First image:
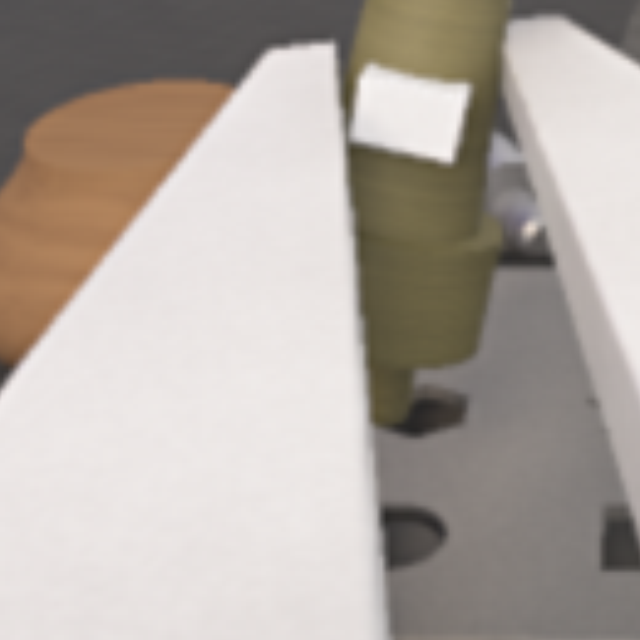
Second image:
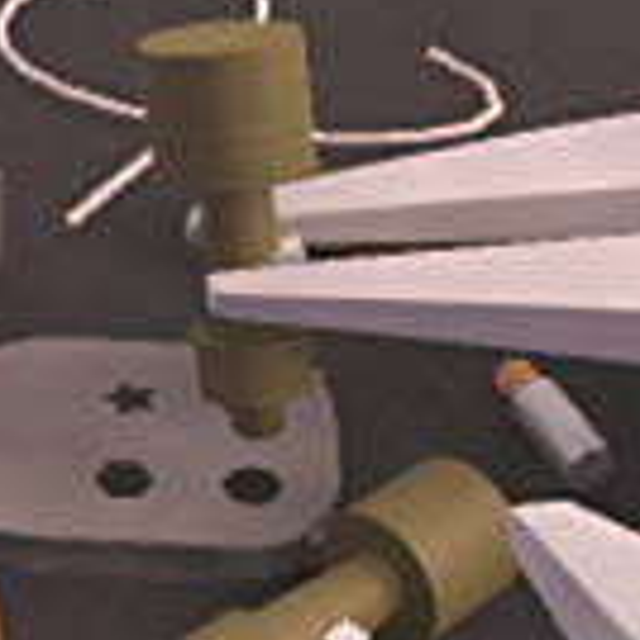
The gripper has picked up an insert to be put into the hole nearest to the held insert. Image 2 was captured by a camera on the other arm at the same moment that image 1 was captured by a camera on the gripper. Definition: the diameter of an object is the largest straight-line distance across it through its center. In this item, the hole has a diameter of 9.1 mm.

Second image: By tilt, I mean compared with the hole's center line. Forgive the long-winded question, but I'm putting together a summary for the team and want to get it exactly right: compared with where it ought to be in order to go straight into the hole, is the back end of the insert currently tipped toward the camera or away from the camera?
Away

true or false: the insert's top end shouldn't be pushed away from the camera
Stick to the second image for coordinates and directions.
true

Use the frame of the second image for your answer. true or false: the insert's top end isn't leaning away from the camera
false

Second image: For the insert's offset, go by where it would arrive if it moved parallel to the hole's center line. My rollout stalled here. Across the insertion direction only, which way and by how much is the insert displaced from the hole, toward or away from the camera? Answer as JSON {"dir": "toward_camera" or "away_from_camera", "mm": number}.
{"dir": "toward_camera", "mm": 1}

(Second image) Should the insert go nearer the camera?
No

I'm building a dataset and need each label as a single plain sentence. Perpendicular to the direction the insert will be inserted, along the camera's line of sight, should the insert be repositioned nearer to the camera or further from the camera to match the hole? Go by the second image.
It should be repositioned further from the camera.

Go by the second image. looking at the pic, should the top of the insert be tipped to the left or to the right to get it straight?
right

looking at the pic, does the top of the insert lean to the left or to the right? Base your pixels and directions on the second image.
left
